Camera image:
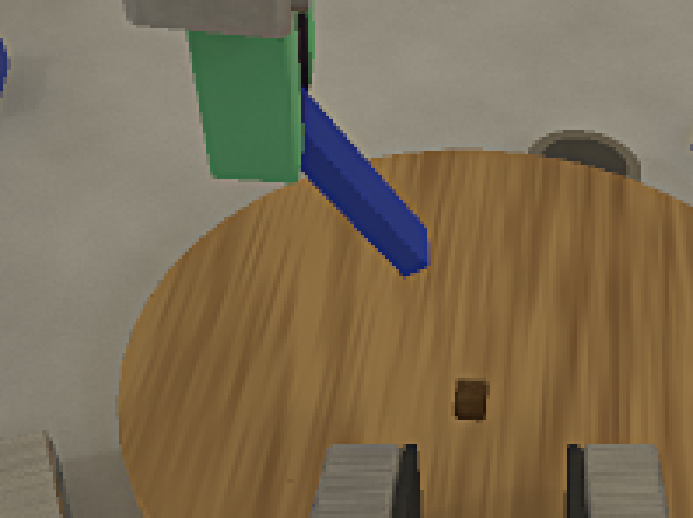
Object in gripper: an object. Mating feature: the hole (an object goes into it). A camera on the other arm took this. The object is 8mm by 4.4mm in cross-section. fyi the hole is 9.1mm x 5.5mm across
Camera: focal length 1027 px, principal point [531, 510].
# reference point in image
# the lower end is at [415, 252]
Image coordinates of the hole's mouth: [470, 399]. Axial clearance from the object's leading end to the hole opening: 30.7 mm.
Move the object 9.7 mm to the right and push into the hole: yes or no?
No. Swing the object's rear end 34° to the right and 8° further from the camera, pivoting on its lower end. Roll it 6° clockwise, as seen from its rear end. Then make that move, and guide it straight in.
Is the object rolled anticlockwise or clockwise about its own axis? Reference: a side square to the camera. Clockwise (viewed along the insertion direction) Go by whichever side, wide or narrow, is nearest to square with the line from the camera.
clockwise
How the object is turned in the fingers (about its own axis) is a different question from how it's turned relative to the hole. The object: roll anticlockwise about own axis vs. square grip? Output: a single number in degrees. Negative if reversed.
-2
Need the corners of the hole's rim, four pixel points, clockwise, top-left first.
[457, 377], [488, 381], [484, 420], [452, 417]
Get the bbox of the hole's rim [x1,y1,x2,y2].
[452, 377, 488, 420]
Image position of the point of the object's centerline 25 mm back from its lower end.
[305, 132]
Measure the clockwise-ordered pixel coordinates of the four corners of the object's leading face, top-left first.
[402, 238], [427, 227], [428, 267], [402, 278]
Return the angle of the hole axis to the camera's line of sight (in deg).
42°
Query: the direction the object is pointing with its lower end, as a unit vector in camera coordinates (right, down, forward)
[0.47, 0.42, 0.78]
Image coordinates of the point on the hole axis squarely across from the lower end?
[481, 258]
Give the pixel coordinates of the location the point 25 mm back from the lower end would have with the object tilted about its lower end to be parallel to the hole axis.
[417, 97]
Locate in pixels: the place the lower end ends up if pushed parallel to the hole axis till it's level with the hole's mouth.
[413, 394]
